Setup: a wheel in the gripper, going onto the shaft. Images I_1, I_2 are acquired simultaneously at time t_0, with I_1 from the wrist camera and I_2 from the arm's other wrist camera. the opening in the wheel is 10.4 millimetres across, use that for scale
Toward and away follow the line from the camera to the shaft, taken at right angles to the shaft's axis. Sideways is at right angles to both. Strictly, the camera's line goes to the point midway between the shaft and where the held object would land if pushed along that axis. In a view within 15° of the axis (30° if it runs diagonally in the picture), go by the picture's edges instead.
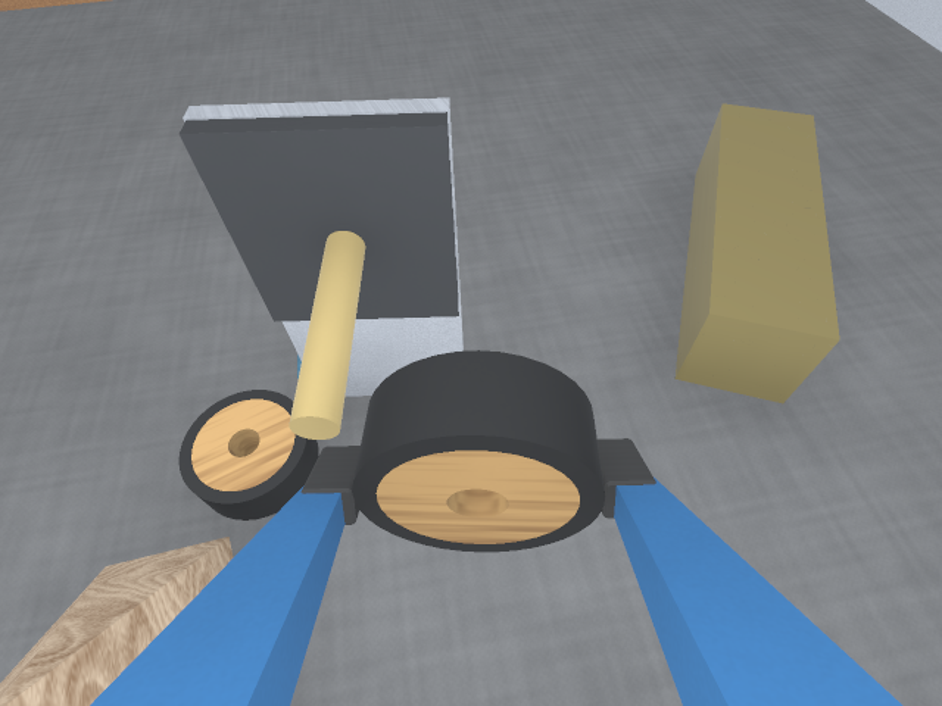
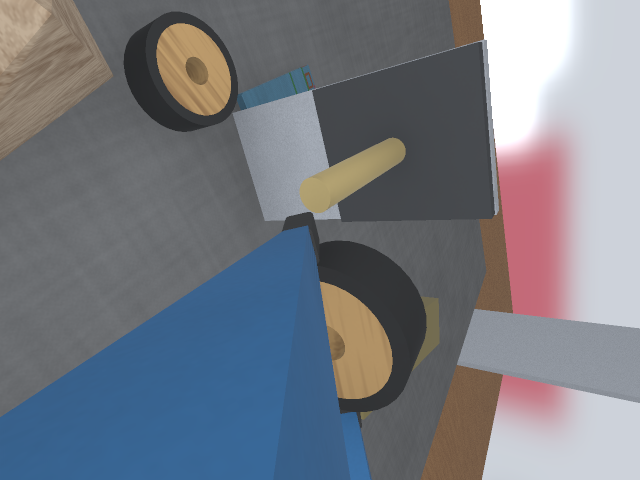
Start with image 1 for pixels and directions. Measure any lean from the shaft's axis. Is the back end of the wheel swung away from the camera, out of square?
No
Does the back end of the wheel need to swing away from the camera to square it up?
Yes
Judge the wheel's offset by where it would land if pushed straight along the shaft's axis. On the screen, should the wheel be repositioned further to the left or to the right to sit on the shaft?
It should be repositioned further to the left.
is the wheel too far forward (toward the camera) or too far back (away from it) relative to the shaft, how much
too far forward, 11 mm
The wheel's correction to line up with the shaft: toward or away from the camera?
Away
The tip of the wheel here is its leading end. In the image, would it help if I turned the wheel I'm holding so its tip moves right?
No
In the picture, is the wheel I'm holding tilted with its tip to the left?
No
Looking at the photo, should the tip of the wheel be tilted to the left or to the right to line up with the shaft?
To the left.
